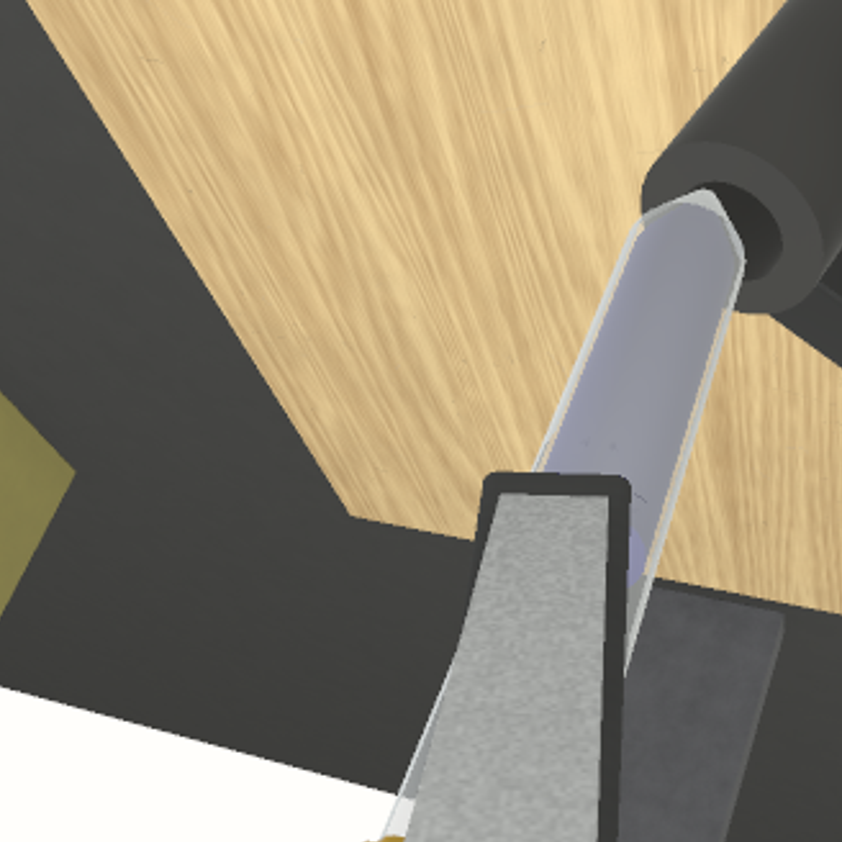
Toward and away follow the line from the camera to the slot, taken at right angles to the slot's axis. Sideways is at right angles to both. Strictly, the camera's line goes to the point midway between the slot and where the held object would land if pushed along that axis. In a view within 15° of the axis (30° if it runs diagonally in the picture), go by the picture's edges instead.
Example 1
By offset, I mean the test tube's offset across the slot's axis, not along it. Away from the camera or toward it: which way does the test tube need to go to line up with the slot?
away
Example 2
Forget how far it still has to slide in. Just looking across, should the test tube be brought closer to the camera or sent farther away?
farther away
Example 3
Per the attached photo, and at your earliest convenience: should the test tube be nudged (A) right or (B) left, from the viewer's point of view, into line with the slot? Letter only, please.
A
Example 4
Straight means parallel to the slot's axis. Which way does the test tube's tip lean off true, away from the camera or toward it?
Away
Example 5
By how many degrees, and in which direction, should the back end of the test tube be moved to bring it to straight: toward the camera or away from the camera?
17°, away from the camera
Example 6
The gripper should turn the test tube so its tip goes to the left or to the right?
So the tip goes to the right.
